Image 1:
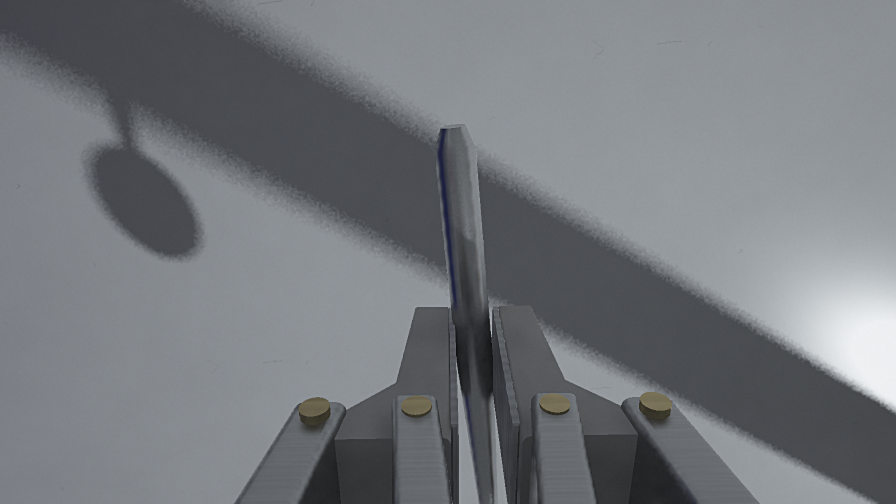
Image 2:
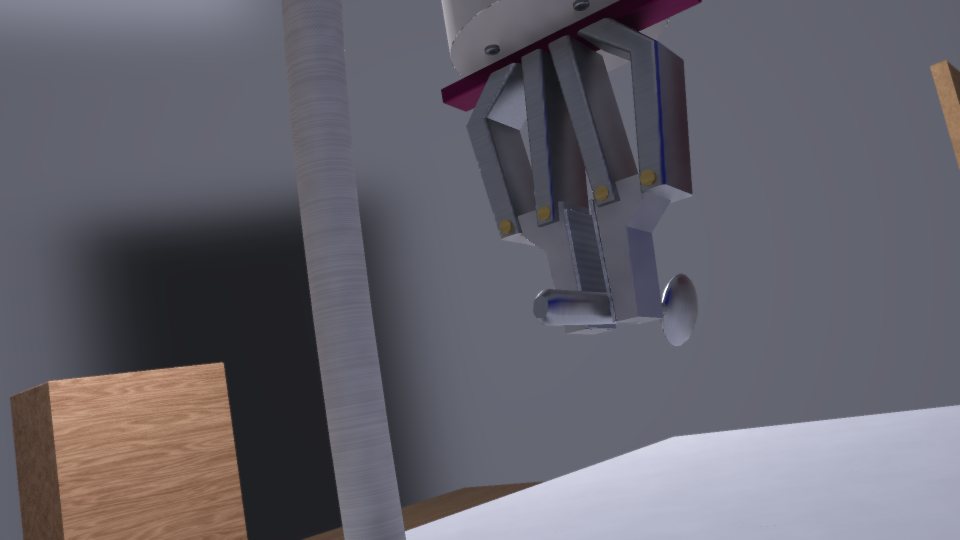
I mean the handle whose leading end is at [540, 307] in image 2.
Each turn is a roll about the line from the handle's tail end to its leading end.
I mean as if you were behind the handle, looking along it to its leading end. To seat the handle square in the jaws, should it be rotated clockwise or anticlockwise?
Clockwise
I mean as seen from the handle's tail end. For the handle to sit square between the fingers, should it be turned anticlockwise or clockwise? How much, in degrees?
Clockwise, 17°
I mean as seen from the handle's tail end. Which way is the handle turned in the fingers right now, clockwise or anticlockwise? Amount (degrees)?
Anticlockwise, 17°
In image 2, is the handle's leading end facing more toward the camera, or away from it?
Toward
